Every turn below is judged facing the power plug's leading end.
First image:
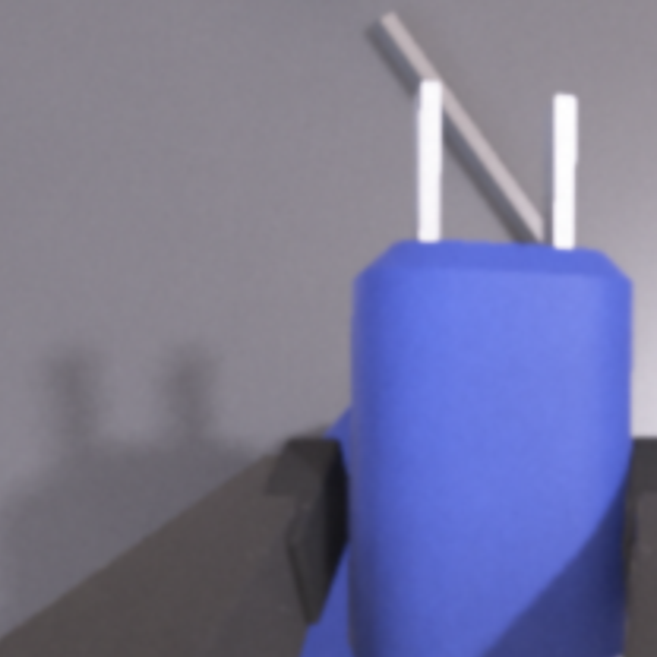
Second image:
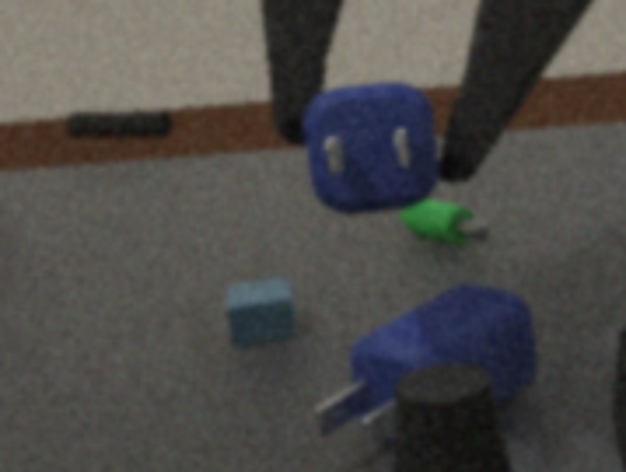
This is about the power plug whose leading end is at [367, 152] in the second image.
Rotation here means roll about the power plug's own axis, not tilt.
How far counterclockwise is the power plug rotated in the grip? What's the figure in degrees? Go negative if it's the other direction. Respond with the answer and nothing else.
20.0
